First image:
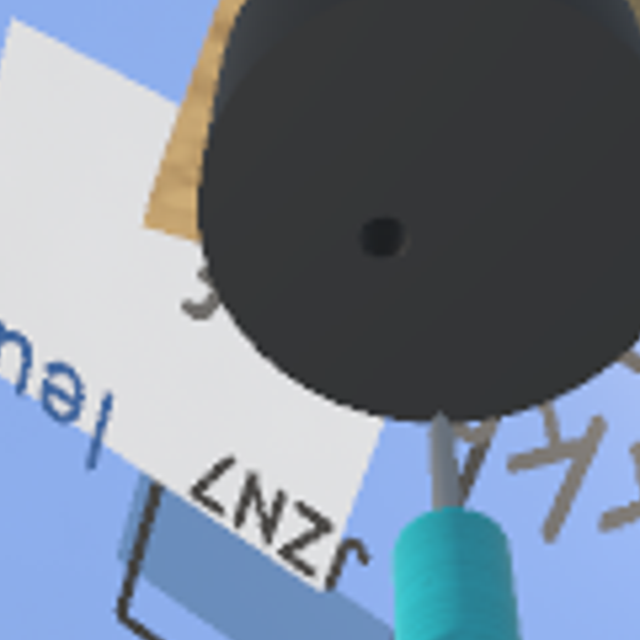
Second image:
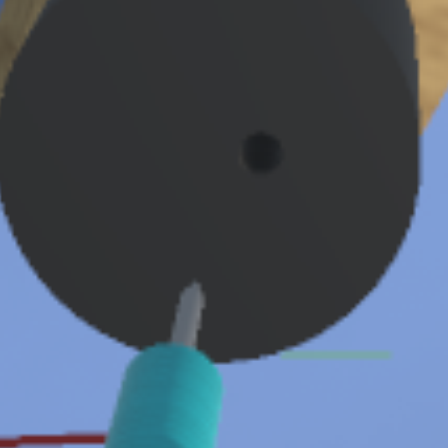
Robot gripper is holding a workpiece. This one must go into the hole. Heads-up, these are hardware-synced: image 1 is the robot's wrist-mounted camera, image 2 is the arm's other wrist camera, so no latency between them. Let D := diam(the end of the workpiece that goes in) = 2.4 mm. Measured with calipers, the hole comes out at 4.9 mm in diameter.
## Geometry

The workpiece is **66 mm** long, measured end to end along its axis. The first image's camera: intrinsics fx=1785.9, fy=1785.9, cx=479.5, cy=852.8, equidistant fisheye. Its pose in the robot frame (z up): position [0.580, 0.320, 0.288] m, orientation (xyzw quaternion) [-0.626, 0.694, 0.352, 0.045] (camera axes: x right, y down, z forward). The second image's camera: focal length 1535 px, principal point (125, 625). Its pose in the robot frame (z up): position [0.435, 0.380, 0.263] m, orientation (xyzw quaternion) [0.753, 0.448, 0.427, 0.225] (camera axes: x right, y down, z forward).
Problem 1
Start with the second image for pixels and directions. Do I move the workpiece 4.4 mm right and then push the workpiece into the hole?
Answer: Yes. It's already straight, so go ahead.
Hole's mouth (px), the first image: (384, 238)
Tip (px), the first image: (439, 413)
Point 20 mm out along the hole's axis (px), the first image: (387, 324)
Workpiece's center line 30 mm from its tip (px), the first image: (456, 612)
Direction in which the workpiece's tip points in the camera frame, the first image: [-0.06, -0.71, 0.70]
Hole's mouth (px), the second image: (260, 153)
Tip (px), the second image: (195, 283)
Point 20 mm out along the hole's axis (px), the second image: (248, 221)
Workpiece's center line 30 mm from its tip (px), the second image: (163, 431)
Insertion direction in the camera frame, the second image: [0.13, -0.62, 0.78]
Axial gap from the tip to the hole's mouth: 37.1 mm
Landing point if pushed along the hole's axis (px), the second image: (224, 149)
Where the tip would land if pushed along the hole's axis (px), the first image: (425, 239)
